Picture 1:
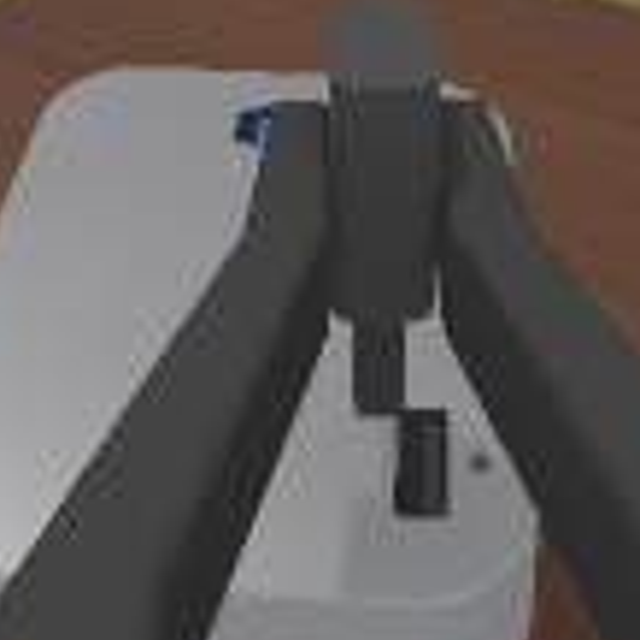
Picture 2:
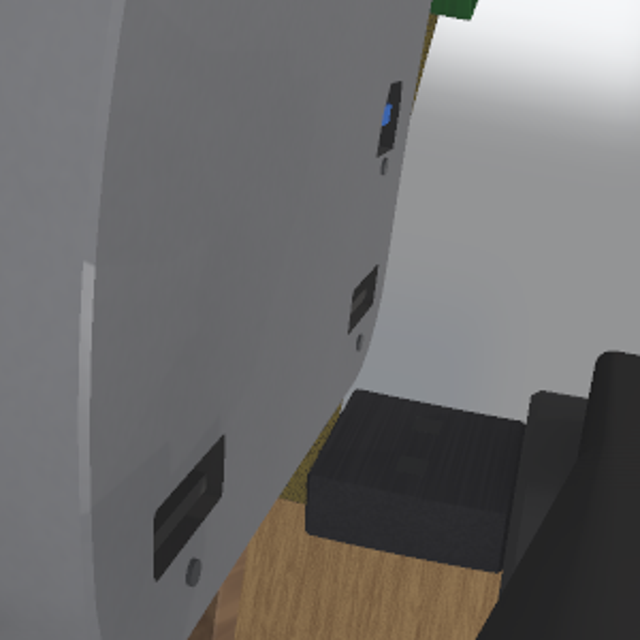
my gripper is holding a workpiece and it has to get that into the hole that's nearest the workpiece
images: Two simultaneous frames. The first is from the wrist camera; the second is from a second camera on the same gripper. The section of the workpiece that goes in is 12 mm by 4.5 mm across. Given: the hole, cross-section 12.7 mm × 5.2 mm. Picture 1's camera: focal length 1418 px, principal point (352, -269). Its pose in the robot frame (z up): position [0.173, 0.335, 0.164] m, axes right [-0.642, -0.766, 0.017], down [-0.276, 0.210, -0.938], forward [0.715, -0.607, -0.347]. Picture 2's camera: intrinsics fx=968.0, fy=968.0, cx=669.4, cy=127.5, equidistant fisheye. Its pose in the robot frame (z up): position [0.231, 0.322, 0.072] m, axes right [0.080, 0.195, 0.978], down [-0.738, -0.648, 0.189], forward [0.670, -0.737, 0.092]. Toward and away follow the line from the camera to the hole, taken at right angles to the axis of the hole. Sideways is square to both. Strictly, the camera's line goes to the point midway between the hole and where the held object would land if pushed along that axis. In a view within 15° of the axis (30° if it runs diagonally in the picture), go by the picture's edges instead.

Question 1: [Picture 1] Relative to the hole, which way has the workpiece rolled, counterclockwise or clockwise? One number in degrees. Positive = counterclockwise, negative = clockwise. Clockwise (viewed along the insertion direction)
5
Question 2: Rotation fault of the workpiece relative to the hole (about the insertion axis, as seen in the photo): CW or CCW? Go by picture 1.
CCW
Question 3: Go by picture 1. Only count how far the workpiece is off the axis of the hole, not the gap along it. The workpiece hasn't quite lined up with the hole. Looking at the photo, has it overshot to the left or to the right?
It has overshot to the left.
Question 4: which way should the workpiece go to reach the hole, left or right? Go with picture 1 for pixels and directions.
right
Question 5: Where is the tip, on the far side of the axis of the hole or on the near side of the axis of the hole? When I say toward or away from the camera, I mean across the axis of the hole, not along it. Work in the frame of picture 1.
far side
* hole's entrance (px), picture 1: (422, 460)
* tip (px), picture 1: (376, 368)
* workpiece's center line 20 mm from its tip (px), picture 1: (379, 194)
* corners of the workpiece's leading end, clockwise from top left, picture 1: (350, 322), (395, 321), (403, 418), (354, 419)
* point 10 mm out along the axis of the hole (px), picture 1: (426, 378)
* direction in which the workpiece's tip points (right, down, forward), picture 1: [-0.01, 0.94, 0.35]
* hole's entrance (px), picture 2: (191, 503)
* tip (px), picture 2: (330, 456)
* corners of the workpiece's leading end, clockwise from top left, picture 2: (354, 386), (349, 442), (303, 535), (305, 473)
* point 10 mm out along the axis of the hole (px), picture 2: (337, 541)
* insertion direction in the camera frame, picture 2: [-0.98, -0.19, -0.09]
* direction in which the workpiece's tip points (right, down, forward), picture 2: [-0.98, -0.18, -0.09]
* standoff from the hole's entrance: 8.5 mm
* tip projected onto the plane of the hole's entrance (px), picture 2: (206, 425)
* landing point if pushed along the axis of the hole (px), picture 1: (373, 437)
